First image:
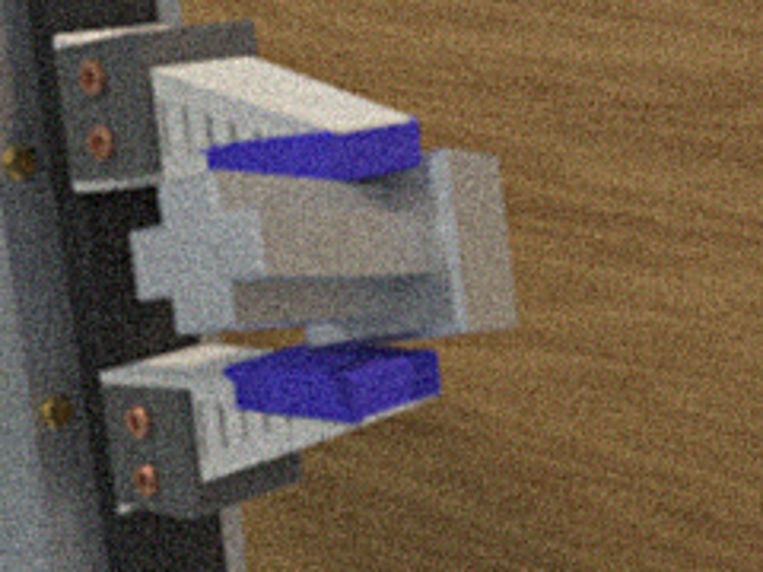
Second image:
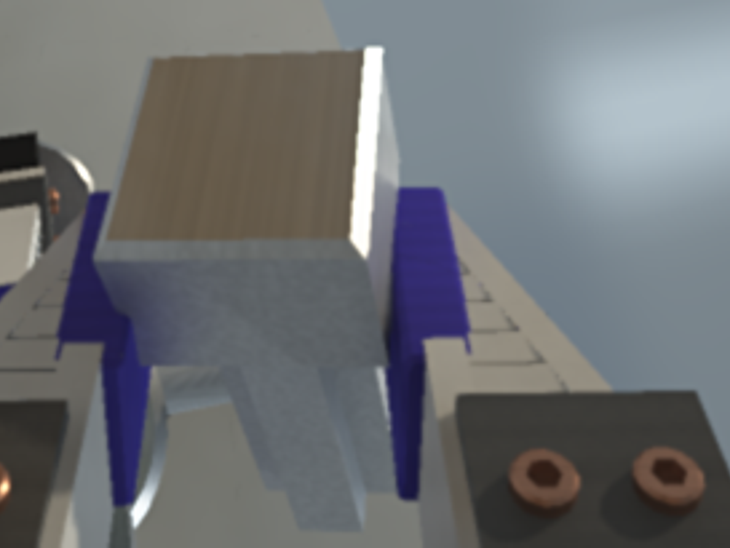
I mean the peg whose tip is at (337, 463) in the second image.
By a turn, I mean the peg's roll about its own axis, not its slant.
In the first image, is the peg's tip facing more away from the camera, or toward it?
toward
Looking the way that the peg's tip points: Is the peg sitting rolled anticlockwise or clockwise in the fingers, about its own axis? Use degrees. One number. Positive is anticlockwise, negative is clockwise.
-7
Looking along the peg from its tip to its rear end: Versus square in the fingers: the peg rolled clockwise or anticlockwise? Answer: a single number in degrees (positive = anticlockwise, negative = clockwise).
7
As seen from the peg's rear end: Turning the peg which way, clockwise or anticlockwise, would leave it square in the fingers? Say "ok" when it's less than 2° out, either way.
anticlockwise
